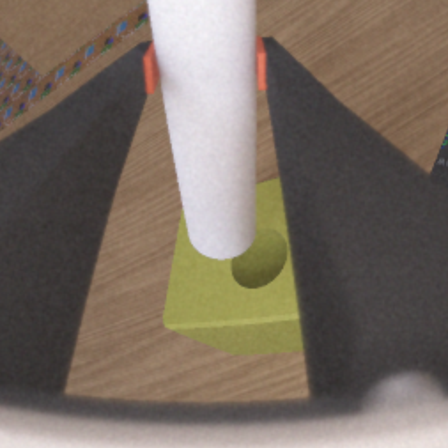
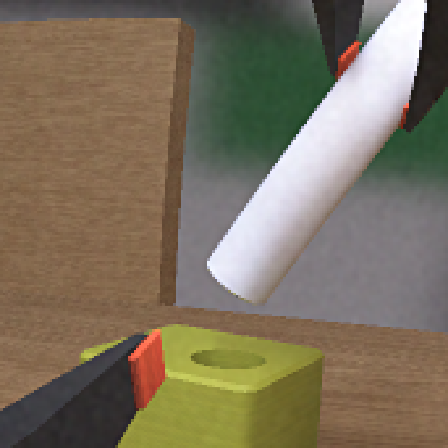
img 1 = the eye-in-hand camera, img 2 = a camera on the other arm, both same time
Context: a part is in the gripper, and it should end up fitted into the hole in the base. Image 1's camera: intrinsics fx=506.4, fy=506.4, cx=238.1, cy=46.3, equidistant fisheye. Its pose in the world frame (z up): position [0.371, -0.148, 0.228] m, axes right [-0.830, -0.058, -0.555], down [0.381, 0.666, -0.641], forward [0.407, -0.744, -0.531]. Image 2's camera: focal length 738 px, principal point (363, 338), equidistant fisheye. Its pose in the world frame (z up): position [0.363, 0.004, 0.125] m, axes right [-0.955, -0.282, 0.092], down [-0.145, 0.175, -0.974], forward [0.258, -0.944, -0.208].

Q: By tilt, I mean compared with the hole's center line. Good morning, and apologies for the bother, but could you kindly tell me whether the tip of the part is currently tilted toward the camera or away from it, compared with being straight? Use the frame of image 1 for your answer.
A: Away

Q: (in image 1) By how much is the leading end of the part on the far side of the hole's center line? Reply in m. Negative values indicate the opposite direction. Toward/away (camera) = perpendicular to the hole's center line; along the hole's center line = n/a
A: -0.0011

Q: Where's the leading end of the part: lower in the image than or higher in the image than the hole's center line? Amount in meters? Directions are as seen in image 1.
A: higher, 0.0007 m

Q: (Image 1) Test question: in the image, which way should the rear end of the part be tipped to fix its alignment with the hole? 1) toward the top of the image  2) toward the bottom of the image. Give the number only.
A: 2

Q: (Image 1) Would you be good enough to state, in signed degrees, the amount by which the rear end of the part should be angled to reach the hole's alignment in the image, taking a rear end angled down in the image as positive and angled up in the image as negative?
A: +23°
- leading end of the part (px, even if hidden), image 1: (222, 231)
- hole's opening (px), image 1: (258, 257)
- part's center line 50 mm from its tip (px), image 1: (214, 150)
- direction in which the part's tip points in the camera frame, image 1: [0.02, 0.79, 0.62]
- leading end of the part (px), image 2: (235, 283)
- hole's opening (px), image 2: (228, 358)
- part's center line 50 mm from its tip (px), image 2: (314, 174)
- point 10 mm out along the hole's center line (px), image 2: (229, 333)
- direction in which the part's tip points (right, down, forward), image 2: [-0.60, 0.76, 0.25]
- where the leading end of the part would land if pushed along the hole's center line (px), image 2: (230, 359)
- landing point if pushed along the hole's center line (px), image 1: (260, 257)
